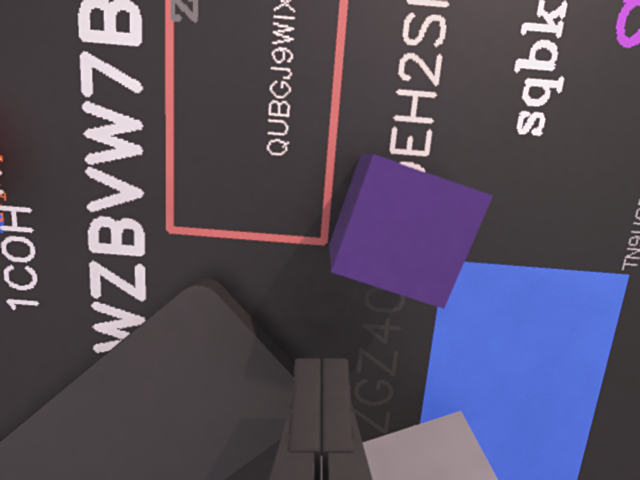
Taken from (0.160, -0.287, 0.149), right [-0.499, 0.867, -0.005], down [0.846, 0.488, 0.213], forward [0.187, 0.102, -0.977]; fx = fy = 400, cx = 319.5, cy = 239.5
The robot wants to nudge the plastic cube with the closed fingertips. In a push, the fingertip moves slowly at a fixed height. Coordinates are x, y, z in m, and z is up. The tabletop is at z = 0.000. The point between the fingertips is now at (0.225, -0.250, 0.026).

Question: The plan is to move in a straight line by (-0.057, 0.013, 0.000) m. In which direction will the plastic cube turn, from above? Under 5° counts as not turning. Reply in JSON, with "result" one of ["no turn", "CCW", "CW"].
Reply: {"result": "CCW"}
